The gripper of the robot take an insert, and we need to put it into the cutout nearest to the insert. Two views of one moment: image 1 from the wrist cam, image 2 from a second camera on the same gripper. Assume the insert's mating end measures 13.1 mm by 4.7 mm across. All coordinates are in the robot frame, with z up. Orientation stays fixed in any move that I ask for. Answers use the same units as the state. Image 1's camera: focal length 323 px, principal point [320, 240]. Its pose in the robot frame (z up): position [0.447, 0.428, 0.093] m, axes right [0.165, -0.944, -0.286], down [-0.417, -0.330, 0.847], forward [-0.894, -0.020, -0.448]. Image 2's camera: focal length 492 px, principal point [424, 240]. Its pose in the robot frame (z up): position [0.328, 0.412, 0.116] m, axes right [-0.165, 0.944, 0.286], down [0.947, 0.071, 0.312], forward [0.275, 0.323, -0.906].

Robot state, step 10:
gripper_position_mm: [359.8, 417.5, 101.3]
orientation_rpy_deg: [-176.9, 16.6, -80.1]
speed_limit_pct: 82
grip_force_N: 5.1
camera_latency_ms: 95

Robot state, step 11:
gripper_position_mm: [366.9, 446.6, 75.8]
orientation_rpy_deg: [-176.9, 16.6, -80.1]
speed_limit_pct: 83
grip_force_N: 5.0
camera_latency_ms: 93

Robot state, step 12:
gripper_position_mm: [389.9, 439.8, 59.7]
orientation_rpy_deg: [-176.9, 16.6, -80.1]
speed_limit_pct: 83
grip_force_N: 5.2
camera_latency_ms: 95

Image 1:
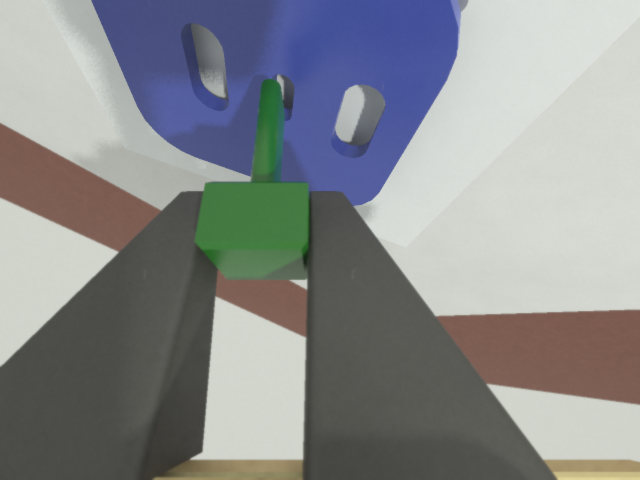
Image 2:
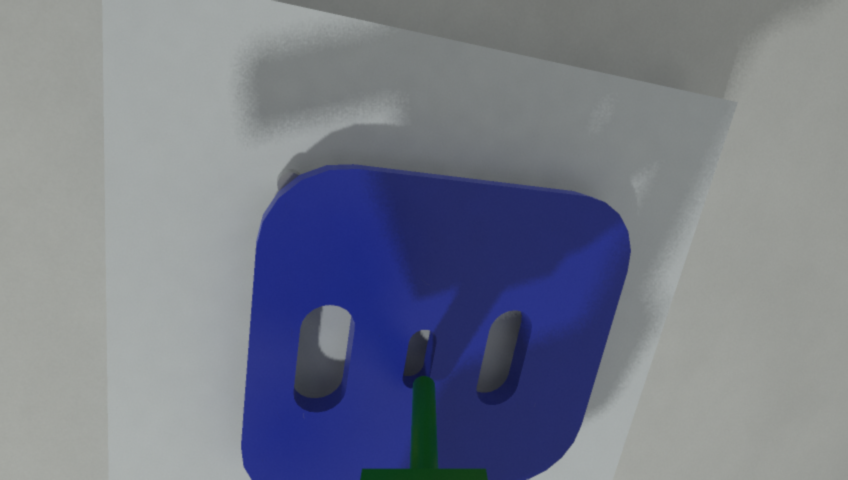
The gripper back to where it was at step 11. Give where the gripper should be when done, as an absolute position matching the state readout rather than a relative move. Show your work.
Now at [389.9, 439.8, 59.7]
Move by [-23.0, 6.8, 16.1]
x: 389.9 - 23.0 = 366.9
y: 439.8 + 6.8 = 446.6
z: 59.7 + 16.1 = 75.8
Final answer: [366.9, 446.6, 75.8]
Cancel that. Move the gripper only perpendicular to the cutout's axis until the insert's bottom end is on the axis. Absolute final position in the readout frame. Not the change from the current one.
[384.3, 440.1, 59.7]
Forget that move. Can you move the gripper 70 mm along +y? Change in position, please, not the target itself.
[0.0, 70.0, 0.0]
